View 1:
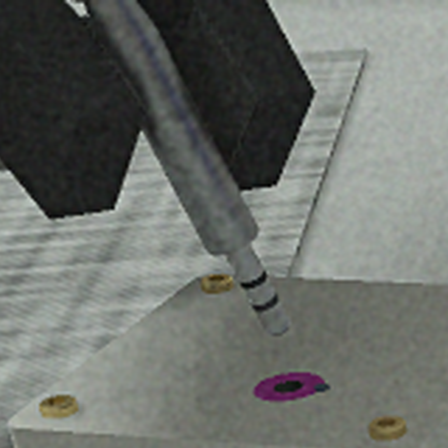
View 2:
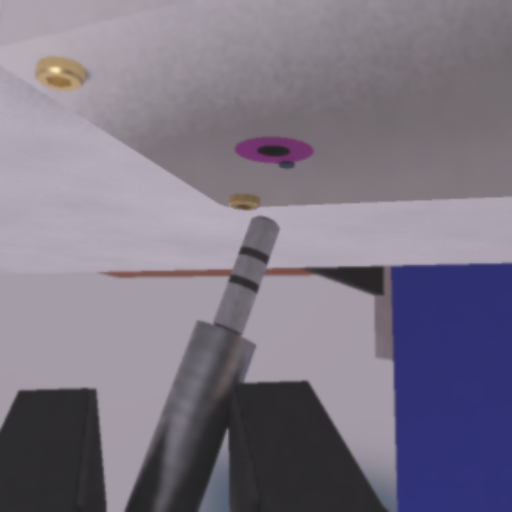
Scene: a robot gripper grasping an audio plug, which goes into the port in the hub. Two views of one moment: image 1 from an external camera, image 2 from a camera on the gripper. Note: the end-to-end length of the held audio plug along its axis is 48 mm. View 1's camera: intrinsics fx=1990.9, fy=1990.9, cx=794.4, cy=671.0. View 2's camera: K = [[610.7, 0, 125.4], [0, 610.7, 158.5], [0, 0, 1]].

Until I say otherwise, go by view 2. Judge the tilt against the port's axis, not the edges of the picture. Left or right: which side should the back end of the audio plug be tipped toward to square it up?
Right
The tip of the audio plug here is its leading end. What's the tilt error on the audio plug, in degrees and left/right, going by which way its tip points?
17° right
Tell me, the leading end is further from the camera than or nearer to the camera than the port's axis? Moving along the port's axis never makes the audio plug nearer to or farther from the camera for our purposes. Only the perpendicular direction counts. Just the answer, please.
further
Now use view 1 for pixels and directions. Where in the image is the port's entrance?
[288, 386]
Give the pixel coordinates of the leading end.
[280, 329]
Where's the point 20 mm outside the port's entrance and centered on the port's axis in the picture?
[260, 241]
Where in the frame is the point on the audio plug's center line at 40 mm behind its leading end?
[133, 50]
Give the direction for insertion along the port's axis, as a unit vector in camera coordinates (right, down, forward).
[0.05, 0.85, 0.53]
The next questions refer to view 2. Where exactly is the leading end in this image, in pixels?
[266, 220]
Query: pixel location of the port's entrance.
[273, 150]
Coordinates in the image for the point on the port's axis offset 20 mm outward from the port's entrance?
[267, 320]
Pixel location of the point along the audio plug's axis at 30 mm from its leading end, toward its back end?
[172, 479]
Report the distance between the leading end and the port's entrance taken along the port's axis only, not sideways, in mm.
8 mm
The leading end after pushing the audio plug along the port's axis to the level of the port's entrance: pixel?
[269, 153]
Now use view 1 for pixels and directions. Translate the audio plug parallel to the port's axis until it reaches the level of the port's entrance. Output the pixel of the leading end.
[291, 389]
